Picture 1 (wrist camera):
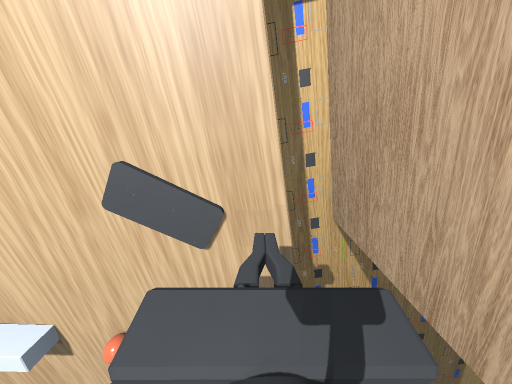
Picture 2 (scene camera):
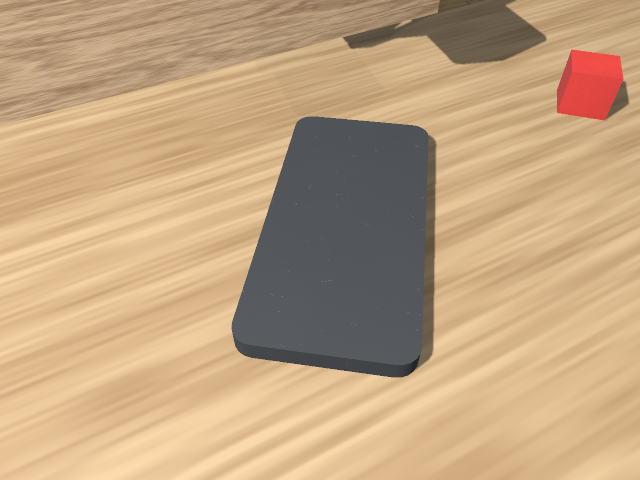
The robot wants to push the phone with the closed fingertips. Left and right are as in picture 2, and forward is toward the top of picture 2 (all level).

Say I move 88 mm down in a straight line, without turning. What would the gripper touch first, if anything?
The table
